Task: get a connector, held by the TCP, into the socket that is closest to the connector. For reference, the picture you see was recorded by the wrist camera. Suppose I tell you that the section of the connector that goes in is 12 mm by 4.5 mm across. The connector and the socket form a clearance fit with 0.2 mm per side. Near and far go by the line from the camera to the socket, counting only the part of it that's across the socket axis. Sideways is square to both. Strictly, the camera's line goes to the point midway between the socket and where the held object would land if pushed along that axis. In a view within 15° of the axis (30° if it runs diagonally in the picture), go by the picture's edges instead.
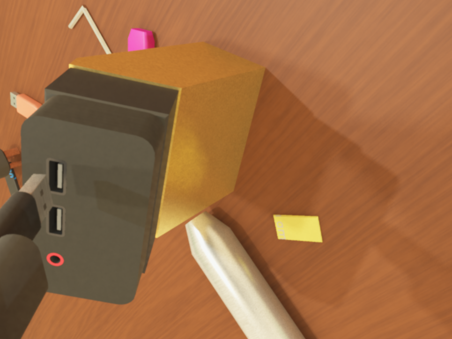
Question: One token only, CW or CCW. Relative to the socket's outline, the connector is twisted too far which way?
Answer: CCW
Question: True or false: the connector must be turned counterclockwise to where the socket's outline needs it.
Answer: False
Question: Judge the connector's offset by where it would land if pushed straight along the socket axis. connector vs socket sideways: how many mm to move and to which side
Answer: 1 mm, right
